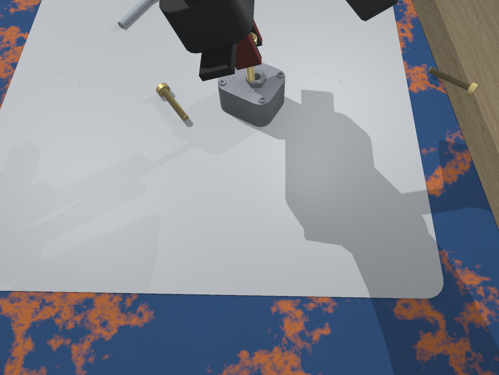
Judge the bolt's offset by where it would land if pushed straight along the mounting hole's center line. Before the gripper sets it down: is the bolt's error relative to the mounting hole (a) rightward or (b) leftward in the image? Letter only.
b
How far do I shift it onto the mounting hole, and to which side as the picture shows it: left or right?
4.3 mm to the right
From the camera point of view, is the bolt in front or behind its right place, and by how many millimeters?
In front, 5.6 mm
